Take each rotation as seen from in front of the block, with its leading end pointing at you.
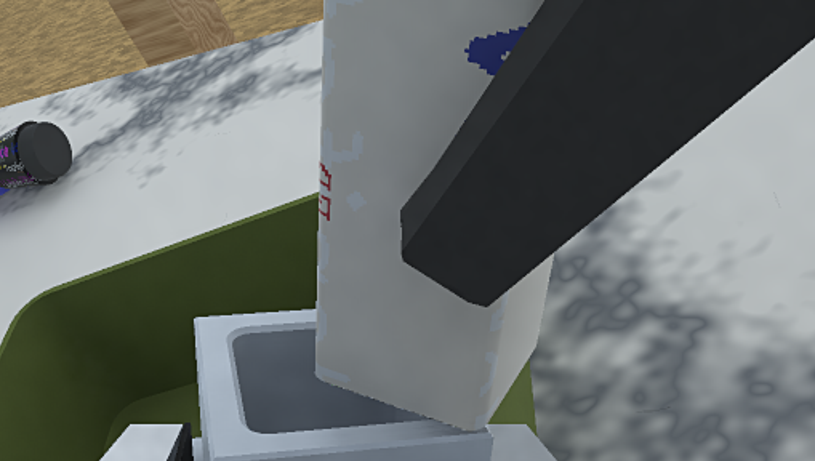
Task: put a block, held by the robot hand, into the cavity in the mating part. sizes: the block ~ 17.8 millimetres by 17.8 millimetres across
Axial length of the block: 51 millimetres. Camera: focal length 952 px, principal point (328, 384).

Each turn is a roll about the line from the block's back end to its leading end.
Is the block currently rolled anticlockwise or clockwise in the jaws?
anticlockwise
